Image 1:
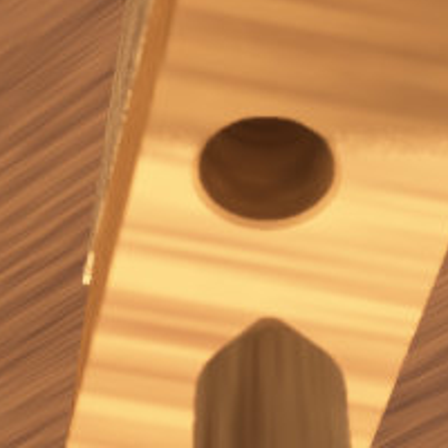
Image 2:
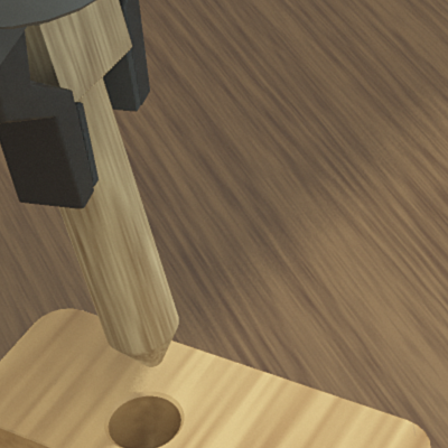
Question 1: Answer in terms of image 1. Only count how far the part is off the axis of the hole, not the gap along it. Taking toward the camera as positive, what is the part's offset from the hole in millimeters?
-4.2 mm

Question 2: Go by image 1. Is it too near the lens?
No

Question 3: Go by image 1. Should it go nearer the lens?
Yes

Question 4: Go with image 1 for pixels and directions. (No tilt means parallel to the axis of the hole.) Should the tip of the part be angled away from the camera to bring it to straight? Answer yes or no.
no

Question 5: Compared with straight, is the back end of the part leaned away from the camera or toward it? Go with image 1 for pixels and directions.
Toward the camera
